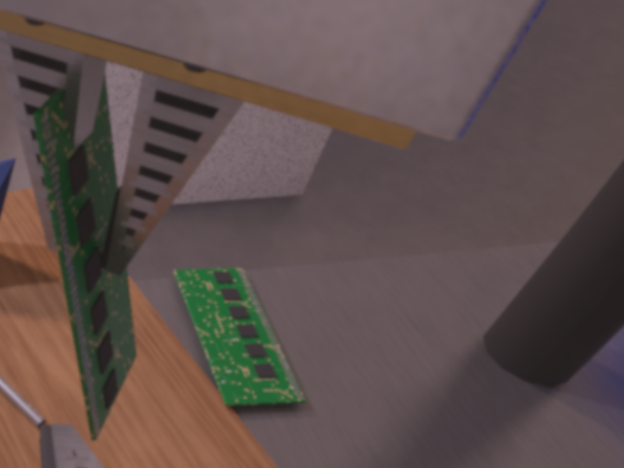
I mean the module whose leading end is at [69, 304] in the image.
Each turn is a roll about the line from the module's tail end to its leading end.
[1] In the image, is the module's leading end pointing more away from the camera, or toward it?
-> Toward
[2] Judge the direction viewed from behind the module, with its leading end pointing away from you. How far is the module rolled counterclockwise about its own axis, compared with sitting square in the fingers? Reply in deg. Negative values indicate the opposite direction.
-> -19
